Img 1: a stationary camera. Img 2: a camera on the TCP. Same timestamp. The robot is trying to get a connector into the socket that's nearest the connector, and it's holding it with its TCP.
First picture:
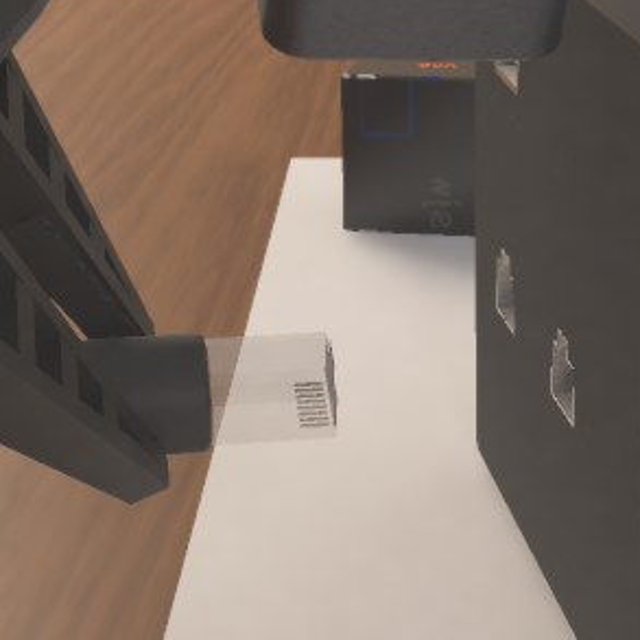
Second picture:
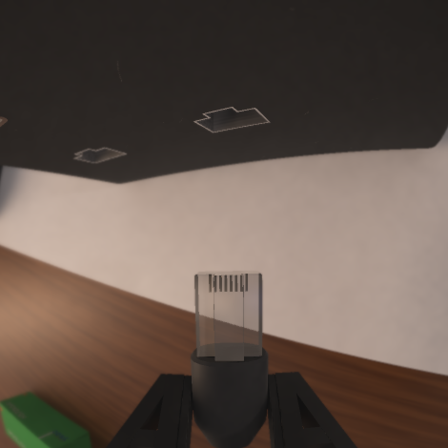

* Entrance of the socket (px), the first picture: (562, 381)
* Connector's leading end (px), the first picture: (330, 384)
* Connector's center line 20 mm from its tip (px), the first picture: (164, 394)
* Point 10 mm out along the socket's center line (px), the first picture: (483, 386)
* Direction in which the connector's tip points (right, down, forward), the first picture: [0.98, -0.05, 0.21]
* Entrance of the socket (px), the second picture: (232, 121)
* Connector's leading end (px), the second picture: (228, 272)
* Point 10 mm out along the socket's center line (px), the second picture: (233, 170)
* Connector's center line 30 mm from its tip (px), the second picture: (230, 419)
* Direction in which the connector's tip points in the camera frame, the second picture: [-0.02, -1.00, -0.04]
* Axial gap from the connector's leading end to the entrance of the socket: 29 mm
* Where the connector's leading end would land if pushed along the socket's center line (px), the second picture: (224, 120)
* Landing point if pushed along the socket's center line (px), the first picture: (561, 370)
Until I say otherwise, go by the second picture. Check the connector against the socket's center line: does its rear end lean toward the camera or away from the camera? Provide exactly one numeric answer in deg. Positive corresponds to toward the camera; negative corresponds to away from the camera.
0.0
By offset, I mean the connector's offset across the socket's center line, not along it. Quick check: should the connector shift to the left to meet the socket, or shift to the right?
It should shift to the right.
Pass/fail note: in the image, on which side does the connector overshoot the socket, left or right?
Left
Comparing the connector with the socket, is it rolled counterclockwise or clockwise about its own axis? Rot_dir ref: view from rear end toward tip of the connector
Clockwise
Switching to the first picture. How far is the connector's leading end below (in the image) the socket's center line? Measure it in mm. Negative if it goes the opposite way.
-1
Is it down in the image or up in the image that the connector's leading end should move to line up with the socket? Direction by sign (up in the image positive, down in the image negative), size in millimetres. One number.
-1
